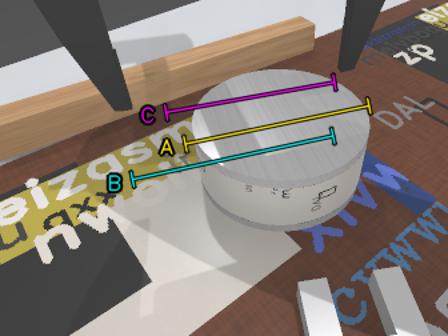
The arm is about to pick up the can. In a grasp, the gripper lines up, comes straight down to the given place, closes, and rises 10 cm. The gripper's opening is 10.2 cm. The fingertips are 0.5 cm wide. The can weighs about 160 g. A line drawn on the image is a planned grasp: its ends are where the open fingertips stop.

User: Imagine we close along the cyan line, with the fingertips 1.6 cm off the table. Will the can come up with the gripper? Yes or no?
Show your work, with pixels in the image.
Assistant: Open fingertips: (132, 179) and (333, 136)
Way in: a finger hits the can at (339, 110).
Answer: No
